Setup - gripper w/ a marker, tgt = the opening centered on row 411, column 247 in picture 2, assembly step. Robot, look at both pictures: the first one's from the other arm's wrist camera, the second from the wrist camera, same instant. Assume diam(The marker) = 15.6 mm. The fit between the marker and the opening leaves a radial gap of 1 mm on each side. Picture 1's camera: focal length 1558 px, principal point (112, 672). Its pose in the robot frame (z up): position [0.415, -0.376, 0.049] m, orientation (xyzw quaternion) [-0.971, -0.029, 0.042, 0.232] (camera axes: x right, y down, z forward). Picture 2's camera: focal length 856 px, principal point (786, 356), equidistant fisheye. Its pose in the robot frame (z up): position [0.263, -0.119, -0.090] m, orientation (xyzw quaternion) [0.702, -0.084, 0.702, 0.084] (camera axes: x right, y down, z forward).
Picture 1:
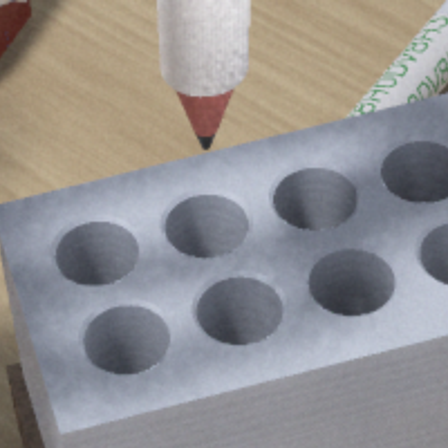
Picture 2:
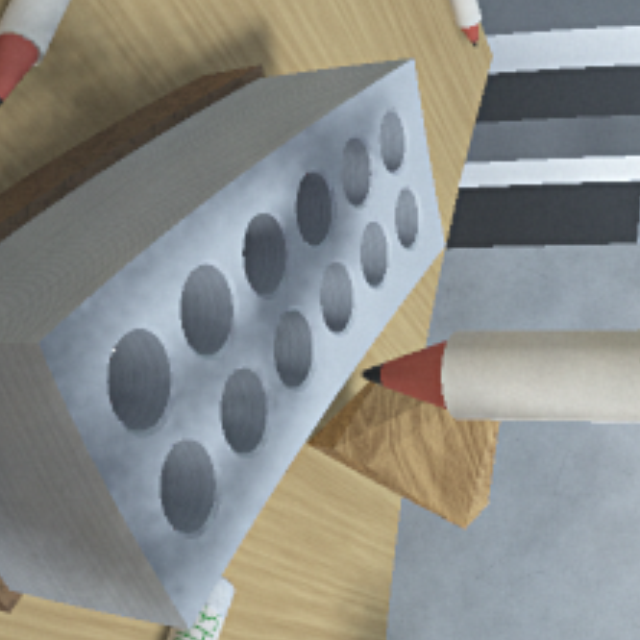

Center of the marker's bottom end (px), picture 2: (363, 374)

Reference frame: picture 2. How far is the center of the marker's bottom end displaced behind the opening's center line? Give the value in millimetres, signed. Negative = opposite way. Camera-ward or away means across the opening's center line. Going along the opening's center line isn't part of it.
-9.3

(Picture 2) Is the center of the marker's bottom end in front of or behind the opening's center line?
In front
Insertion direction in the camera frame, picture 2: [-1.00, 0.00, 0.00]
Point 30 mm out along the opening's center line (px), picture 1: (240, 201)
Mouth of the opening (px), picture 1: (239, 307)
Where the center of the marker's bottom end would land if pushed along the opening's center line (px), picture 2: (222, 373)
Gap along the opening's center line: 33.7 mm
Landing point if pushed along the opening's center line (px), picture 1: (208, 269)
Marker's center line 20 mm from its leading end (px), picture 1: (204, 61)
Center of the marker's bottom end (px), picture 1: (206, 147)
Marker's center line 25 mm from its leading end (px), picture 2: (488, 375)

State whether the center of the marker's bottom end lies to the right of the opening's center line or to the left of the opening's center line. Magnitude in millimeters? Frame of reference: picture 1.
Left, 6.3 mm

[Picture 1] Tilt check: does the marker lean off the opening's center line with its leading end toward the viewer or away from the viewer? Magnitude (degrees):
0.0 deg
